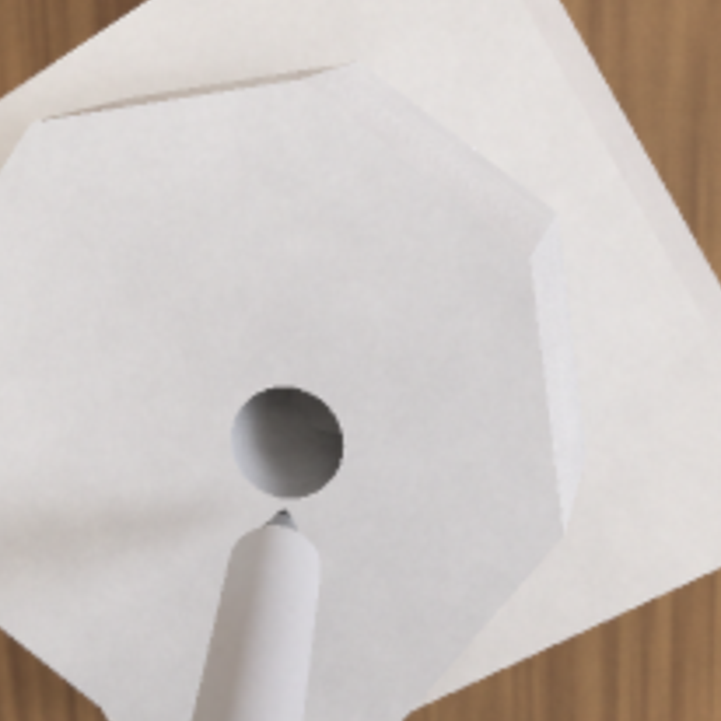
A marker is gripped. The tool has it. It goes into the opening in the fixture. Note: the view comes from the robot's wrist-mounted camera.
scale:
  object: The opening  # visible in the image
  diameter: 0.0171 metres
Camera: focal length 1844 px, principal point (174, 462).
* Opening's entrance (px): (286, 443)
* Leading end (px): (284, 512)
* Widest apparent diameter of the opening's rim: 116 px
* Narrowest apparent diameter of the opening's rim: 109 px
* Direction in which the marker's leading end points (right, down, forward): [0.12, -0.37, 0.92]
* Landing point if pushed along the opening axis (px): (291, 503)
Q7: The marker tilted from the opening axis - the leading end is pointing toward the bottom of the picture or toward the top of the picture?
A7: Up
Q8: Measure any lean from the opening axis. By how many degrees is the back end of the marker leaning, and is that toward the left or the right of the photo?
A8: 9°, toward the right.
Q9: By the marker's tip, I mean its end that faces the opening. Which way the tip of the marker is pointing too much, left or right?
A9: It points too much to the left.
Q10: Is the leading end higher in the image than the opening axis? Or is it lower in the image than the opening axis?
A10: Lower
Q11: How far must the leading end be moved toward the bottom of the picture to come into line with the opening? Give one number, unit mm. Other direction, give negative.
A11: -9.1
